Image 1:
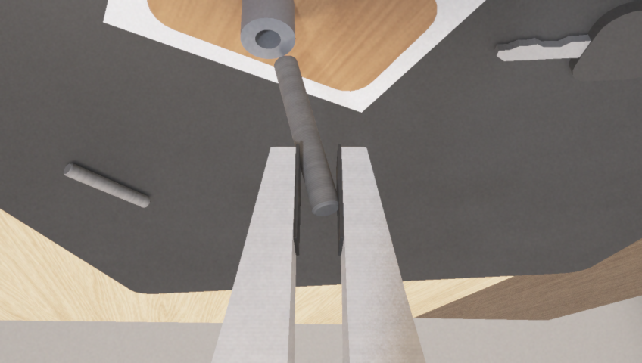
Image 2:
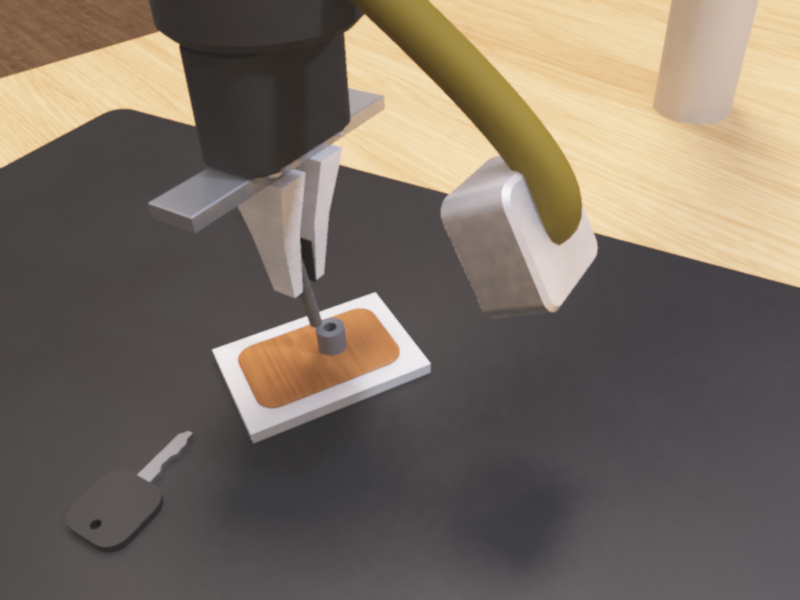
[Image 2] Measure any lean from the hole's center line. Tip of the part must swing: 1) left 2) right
1
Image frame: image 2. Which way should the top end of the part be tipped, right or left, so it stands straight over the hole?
It should be tipped right.
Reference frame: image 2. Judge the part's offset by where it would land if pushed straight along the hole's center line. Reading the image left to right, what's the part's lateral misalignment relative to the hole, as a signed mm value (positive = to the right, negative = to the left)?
-5.4 mm
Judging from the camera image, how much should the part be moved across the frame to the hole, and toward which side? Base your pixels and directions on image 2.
5.4 mm toward the right
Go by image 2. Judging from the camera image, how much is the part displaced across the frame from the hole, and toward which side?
5.4 mm toward the left
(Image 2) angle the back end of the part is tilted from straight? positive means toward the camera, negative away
+10°
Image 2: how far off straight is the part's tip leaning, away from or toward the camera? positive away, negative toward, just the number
+10°
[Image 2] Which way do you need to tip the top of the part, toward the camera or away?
away
